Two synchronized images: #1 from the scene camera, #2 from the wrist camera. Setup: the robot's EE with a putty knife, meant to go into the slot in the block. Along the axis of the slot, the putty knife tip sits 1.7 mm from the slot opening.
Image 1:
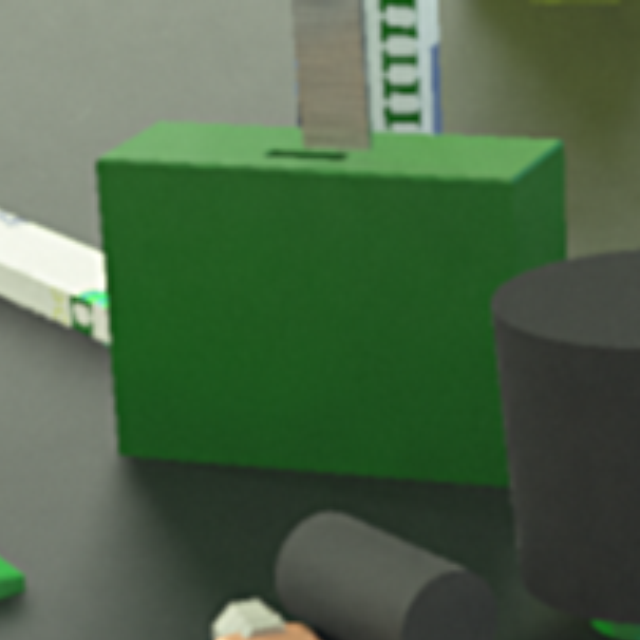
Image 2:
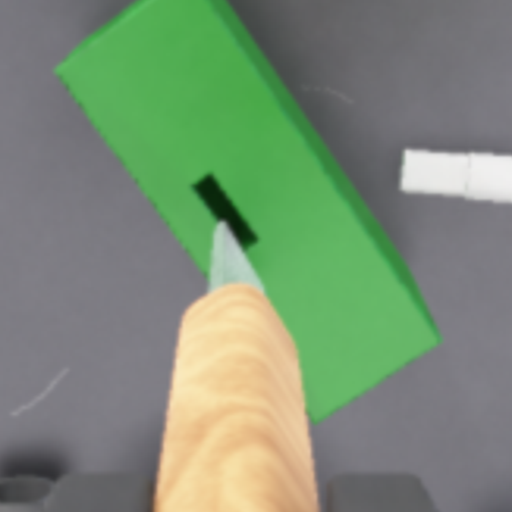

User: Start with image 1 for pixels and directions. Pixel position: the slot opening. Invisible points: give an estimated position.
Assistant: (306,154)
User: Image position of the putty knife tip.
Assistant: (337,149)
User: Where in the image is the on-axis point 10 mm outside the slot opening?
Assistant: (303,94)
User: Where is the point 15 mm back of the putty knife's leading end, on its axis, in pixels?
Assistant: (331,57)
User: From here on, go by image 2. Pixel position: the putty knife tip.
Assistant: (239,253)
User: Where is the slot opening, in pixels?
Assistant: (225,214)
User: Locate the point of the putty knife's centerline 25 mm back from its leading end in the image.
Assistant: (239,286)
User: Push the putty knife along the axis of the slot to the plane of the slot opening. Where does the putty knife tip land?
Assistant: (239,251)
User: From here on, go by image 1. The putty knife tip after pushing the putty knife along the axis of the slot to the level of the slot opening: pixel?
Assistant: (338,158)
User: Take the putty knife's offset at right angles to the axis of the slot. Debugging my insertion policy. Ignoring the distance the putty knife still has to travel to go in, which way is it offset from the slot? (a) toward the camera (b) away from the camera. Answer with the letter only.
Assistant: a
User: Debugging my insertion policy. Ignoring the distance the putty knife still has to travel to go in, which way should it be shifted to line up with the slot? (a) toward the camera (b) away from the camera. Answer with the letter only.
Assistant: b
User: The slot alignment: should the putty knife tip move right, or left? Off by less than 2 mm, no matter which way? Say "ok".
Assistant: Left
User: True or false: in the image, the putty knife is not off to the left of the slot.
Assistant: True
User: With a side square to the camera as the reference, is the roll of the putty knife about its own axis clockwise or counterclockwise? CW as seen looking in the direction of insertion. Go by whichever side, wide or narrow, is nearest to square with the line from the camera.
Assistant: Clockwise
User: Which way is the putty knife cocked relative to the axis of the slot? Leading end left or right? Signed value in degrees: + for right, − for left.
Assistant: 1
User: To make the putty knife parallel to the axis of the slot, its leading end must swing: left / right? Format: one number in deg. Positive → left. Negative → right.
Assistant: 1
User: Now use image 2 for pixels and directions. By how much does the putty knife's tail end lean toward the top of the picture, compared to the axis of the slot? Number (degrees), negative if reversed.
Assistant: 2
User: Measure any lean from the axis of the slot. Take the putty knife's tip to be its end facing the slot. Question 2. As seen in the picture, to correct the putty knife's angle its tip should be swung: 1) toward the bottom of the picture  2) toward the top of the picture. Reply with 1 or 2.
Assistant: 2
